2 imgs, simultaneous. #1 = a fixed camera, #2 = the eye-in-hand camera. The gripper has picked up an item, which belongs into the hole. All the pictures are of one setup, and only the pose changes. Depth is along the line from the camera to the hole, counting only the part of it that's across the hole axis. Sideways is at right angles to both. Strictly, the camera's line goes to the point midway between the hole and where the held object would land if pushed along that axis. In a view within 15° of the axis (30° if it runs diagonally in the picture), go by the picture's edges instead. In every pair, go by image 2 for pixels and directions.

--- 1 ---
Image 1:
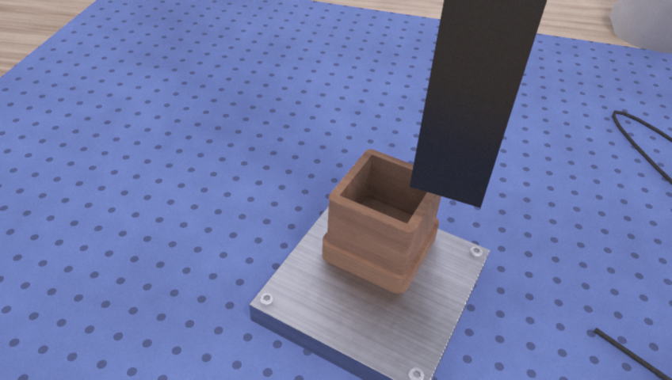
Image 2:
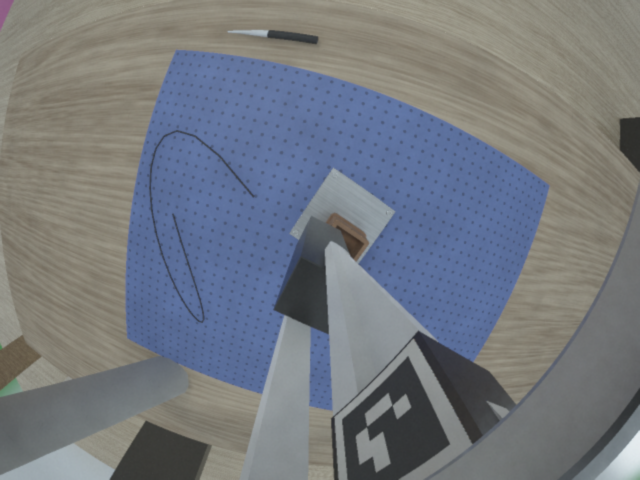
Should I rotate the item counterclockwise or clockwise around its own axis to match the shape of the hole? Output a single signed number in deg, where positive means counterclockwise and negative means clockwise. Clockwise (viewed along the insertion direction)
-7
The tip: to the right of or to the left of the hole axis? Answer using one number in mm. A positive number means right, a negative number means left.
-21
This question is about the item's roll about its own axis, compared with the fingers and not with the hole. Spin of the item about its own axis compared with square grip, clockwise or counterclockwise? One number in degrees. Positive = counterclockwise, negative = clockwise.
7
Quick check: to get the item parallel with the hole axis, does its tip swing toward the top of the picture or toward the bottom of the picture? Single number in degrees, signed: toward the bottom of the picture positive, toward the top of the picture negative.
0
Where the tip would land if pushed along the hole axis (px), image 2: (318, 232)

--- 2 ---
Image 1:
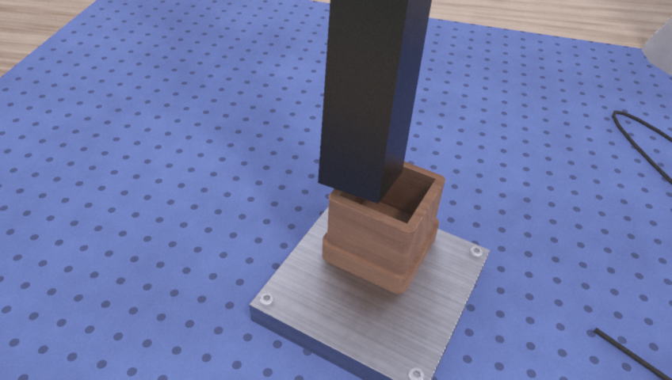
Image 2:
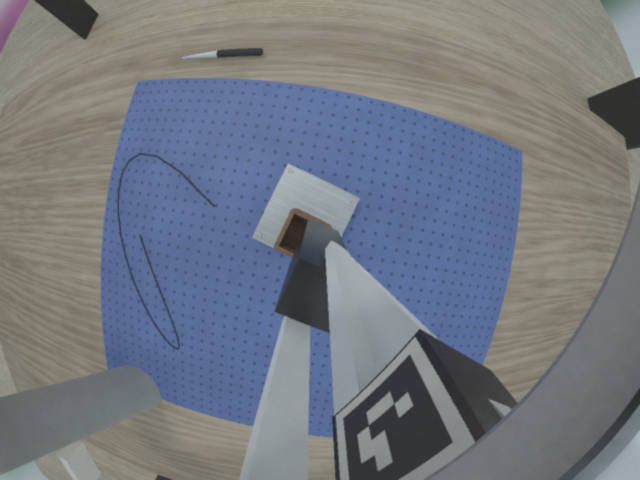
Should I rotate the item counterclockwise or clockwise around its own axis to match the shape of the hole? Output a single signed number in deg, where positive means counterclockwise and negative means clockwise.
-2
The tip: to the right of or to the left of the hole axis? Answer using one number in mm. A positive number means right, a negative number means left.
12
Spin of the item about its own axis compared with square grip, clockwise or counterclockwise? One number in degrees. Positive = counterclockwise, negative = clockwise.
10
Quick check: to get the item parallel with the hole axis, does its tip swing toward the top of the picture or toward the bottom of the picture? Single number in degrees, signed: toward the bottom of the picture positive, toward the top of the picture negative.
9
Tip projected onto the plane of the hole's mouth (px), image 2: (316, 239)

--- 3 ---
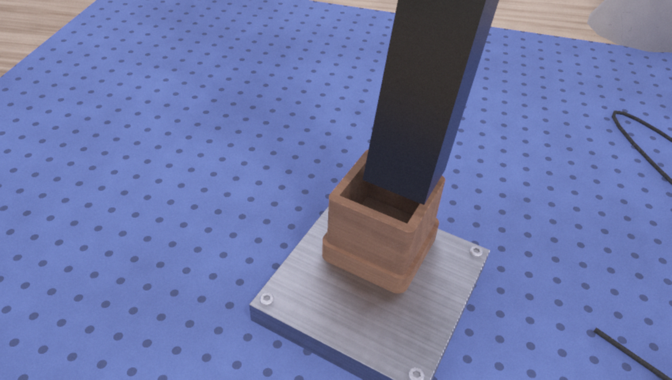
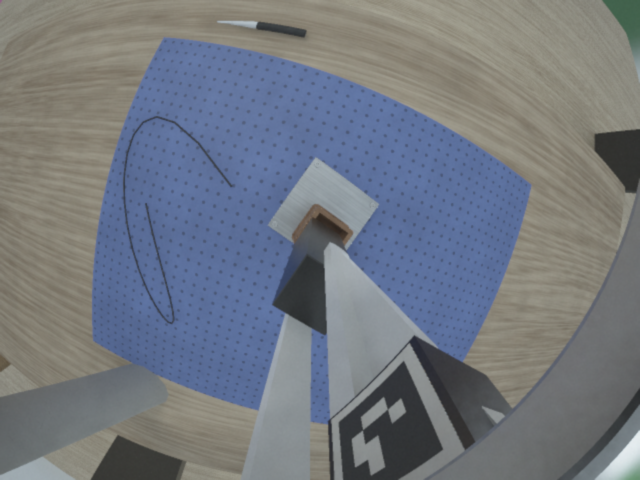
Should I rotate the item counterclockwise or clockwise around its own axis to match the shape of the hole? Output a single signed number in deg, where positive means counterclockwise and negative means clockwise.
-2
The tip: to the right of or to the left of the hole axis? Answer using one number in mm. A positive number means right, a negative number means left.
-6
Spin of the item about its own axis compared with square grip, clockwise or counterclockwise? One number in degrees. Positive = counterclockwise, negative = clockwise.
0
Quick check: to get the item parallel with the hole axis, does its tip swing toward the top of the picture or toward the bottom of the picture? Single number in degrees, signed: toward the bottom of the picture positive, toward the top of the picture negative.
3
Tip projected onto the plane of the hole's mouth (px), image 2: (316, 238)

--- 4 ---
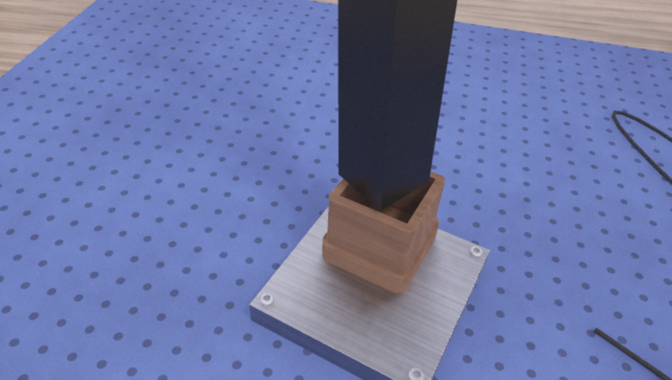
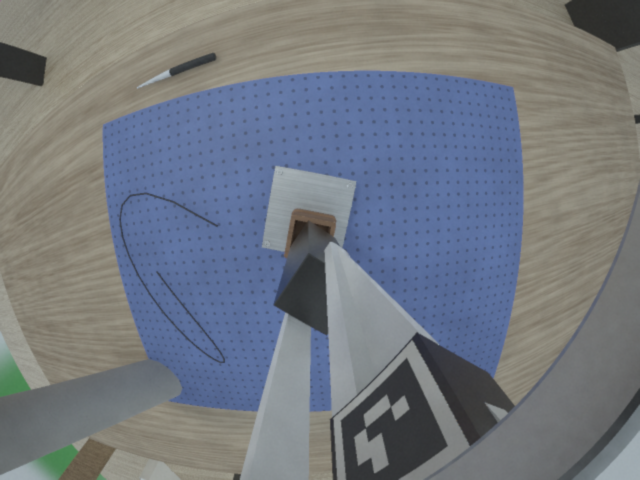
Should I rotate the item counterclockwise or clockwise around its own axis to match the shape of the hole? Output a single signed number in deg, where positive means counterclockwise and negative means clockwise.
23
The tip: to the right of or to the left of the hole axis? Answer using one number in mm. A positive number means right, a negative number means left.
3
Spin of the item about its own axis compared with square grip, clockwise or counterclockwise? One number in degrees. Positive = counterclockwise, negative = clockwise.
0
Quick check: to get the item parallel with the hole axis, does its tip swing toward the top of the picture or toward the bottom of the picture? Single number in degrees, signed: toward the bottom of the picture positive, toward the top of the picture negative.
-1
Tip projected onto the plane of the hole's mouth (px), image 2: (312, 241)

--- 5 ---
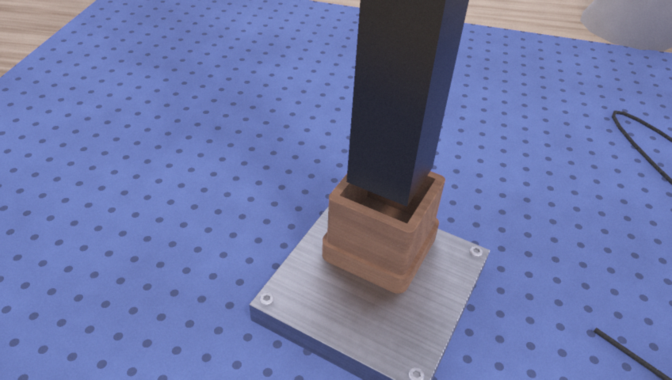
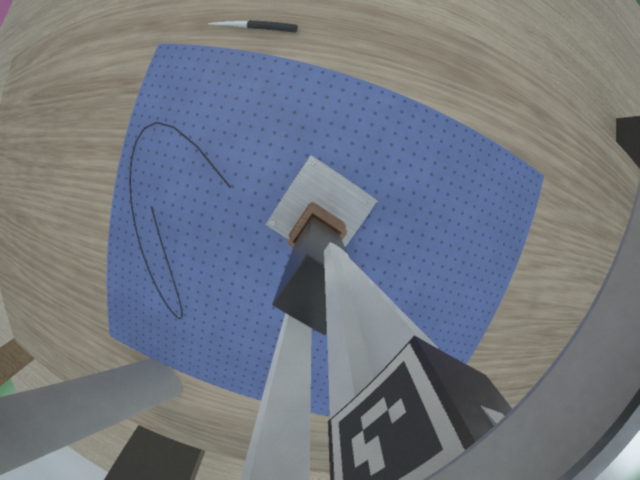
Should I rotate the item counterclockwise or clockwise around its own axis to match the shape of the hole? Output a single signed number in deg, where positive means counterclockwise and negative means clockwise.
0
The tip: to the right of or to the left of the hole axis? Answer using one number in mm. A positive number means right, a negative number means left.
0
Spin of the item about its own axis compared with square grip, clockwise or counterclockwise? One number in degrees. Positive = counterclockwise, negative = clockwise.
0
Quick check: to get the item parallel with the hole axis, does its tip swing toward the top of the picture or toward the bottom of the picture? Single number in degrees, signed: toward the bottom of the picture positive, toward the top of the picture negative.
0
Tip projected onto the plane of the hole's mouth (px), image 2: (317, 237)

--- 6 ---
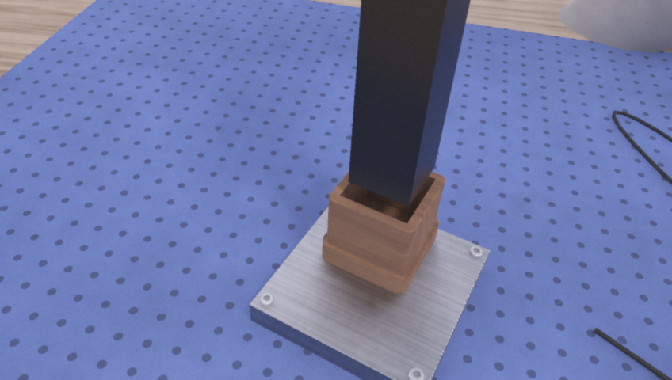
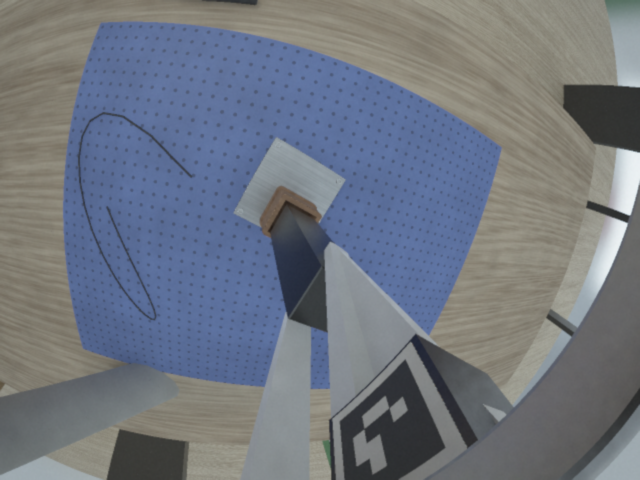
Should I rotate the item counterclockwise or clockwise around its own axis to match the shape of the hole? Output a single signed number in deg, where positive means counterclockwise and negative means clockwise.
0
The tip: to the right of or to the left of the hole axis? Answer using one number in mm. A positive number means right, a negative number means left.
0
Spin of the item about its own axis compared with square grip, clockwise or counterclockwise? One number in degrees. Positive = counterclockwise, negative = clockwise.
3
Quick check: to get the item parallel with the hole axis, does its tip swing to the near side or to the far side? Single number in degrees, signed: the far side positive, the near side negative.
0
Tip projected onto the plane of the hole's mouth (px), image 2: (291, 223)
